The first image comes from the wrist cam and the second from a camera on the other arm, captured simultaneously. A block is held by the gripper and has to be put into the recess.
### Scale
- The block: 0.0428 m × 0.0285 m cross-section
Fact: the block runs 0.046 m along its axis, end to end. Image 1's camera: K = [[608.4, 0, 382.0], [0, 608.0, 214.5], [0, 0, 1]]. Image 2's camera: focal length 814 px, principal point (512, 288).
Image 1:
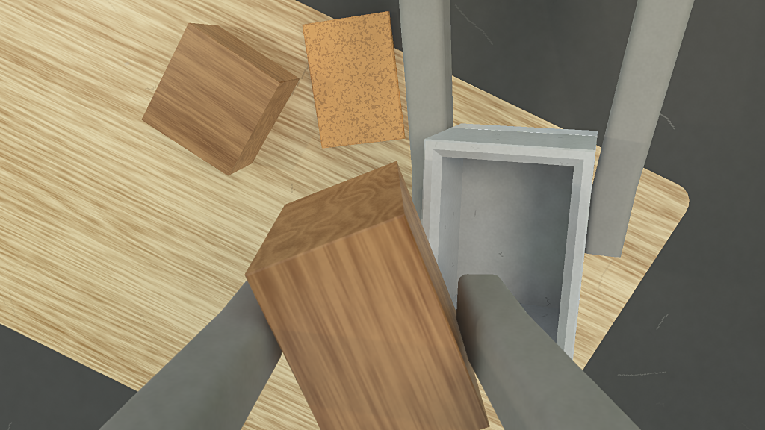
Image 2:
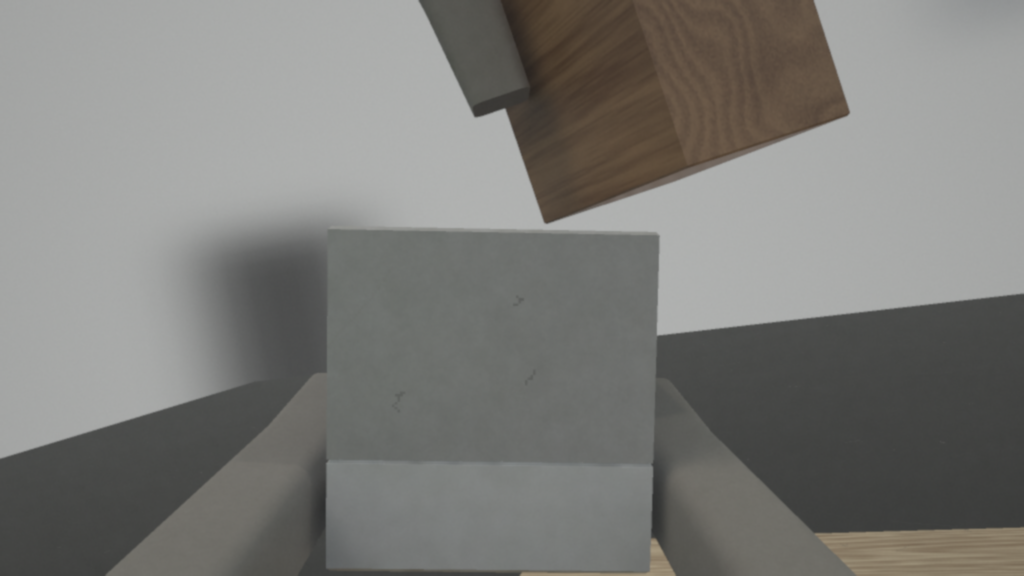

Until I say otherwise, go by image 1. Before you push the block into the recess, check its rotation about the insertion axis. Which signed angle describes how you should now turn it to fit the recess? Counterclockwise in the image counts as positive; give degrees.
-22°
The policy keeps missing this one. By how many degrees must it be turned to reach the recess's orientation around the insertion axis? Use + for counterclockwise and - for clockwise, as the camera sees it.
-22°
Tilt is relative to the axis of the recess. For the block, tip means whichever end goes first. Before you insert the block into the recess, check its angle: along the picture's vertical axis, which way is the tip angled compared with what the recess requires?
Up
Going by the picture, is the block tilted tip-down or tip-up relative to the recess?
tip-up
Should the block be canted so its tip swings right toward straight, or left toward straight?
Right
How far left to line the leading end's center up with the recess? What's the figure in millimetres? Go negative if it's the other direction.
-28.7
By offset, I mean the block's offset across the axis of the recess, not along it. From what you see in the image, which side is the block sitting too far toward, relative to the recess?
The left
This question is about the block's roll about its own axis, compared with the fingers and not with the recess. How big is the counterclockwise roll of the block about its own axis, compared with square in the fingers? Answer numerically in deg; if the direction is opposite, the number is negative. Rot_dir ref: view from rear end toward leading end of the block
22
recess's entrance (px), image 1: (498, 254)
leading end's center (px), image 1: (374, 261)
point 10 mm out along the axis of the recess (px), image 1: (491, 267)
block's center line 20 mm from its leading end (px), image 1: (373, 294)
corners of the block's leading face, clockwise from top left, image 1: (284, 204), (396, 160), (458, 316), (353, 354)
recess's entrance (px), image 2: (494, 231)
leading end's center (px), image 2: (680, 176)
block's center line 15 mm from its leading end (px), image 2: (649, 83)
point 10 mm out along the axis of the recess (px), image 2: (495, 164)
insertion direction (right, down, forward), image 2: [-0.02, 1.00, 0.06]
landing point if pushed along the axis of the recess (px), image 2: (678, 234)
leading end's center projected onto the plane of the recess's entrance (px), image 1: (386, 251)
